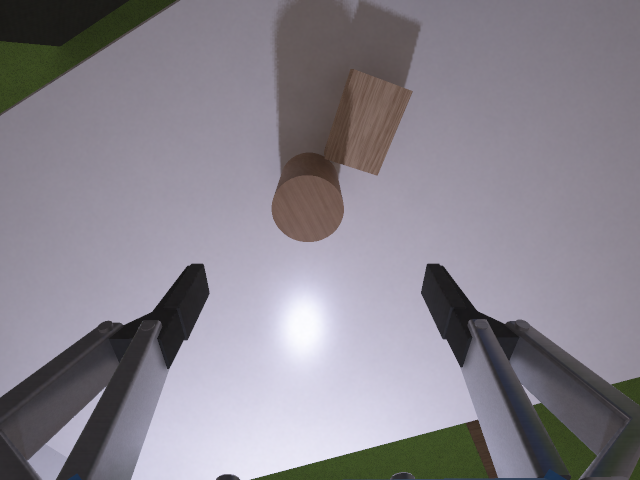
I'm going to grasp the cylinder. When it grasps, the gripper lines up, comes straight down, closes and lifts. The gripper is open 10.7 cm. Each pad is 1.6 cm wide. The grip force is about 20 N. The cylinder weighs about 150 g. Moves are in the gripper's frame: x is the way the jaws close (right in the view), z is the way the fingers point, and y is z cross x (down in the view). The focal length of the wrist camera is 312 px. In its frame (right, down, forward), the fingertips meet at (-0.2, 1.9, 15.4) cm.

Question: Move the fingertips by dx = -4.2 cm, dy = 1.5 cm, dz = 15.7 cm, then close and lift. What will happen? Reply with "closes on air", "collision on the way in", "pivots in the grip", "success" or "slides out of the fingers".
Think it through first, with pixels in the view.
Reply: Open fingertips: (215, 195) and (327, 195)
Their height above the table: 4.8 cm
Way in: a finger hits the cylinder at (330, 199).
Answer: collision on the way in

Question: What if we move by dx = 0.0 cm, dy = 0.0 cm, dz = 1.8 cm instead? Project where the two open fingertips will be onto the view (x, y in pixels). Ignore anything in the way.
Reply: (217, 258) and (413, 258)

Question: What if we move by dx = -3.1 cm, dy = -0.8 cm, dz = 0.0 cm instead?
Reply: (139, 264) and (362, 264)

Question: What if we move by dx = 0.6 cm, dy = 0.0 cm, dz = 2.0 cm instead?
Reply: (229, 257) and (422, 257)

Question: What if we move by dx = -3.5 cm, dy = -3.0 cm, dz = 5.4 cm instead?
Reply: (167, 184) and (346, 184)

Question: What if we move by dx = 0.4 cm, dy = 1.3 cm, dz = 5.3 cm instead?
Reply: (240, 247) and (402, 247)

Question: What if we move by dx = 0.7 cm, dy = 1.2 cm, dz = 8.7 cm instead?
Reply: (253, 224) and (394, 224)

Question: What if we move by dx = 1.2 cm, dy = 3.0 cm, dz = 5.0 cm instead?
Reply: (255, 271) and (411, 271)

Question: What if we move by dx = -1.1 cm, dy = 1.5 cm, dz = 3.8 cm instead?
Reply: (212, 262) and (383, 262)
